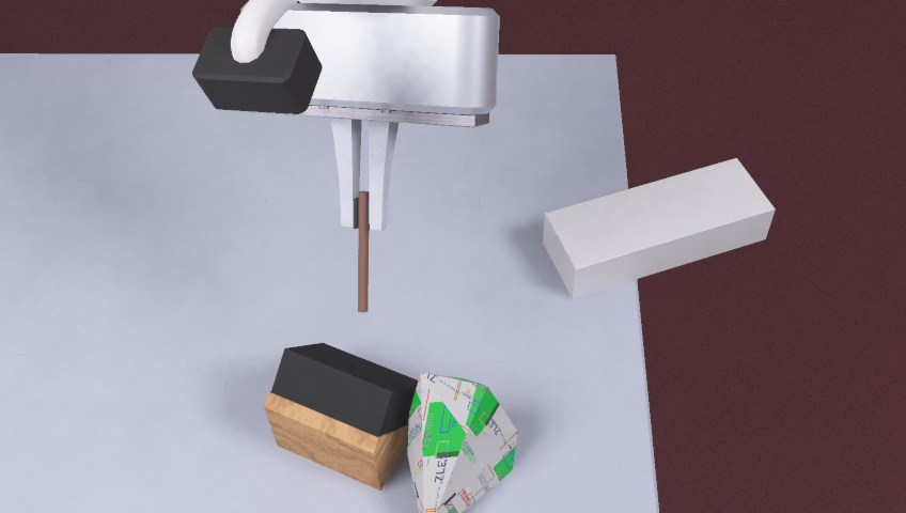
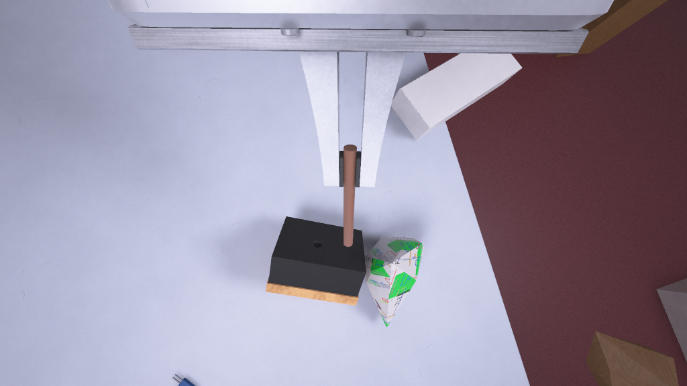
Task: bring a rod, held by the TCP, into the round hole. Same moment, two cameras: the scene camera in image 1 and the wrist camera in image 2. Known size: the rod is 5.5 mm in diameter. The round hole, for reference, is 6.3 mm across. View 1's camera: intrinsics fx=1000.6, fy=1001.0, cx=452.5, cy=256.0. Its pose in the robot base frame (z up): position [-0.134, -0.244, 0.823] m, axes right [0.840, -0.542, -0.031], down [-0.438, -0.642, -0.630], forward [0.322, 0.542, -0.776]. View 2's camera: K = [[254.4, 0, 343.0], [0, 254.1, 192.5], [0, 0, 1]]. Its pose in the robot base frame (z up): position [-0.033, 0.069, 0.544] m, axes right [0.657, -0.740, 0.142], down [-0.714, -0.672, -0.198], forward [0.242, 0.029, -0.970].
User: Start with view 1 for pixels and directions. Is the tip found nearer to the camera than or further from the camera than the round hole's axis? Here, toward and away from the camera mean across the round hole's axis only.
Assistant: Nearer

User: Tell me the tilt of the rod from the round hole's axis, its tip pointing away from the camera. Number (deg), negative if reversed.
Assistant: 8

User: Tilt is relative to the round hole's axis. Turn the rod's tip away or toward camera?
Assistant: toward

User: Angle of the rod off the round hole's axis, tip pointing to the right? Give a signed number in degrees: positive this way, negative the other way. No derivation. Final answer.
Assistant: 16

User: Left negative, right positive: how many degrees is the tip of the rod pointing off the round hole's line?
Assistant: 16°
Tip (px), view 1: (362, 310)
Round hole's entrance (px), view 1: (347, 364)
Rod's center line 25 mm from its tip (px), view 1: (363, 265)
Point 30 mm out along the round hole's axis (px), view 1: (362, 315)
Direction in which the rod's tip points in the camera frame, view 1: [-0.03, 0.97, 0.23]
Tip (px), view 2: (348, 242)
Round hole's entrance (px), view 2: (317, 244)
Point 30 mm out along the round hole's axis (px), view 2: (324, 213)
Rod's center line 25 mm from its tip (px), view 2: (348, 213)
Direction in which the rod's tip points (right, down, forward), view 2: [0.00, 0.75, 0.66]
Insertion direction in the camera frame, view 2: [-0.22, 0.86, 0.46]
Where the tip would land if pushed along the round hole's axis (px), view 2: (334, 288)
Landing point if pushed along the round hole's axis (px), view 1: (340, 380)

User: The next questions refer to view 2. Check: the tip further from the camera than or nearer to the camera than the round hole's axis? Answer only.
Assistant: Nearer

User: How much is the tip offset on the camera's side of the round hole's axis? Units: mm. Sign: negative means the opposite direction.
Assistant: 38.9
